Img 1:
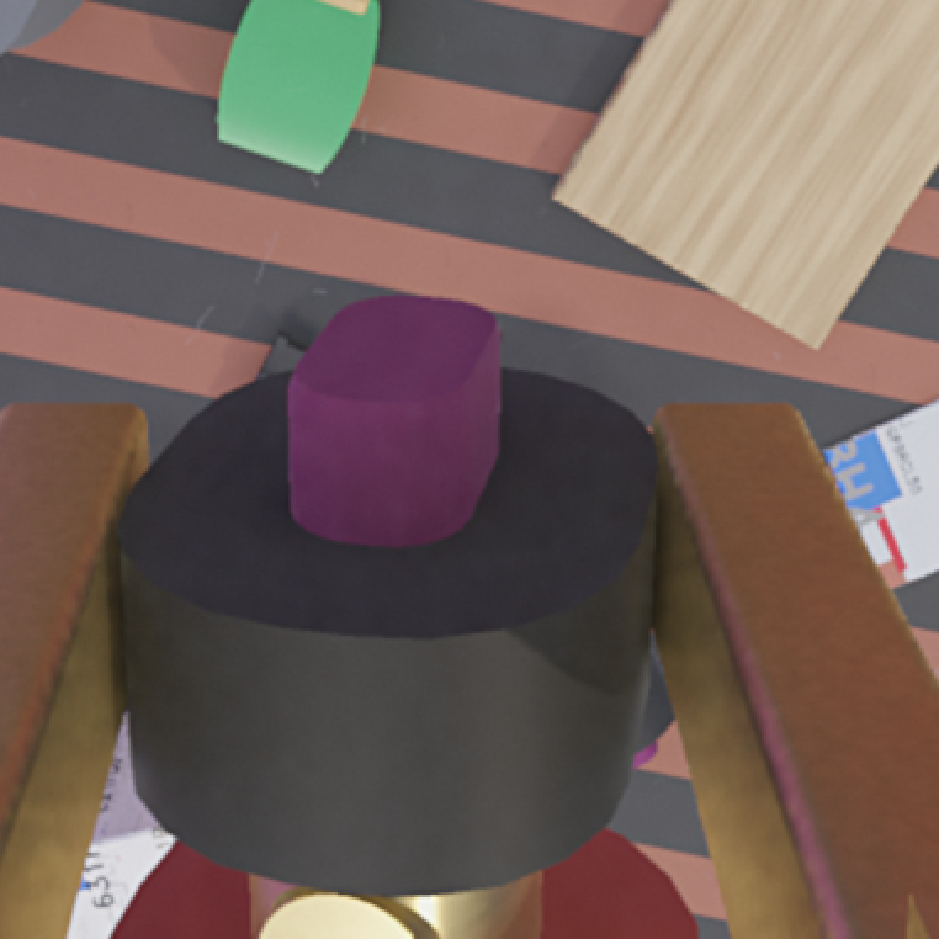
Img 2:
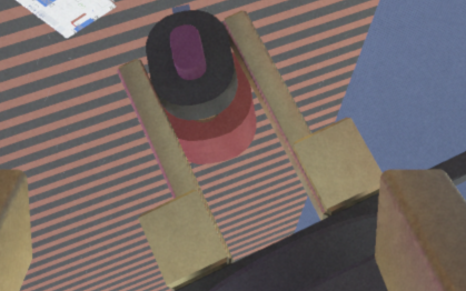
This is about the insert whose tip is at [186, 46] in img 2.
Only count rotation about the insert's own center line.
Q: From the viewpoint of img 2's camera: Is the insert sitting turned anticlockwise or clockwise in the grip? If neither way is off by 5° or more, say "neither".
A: clockwise
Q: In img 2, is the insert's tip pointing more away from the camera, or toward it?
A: toward
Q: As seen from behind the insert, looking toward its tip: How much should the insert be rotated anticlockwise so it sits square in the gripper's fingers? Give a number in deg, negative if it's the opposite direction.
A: -14
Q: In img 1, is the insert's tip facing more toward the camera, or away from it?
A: toward
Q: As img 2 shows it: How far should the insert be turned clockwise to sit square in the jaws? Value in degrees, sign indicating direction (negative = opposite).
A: -14
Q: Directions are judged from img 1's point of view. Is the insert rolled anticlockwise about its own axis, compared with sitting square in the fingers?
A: no
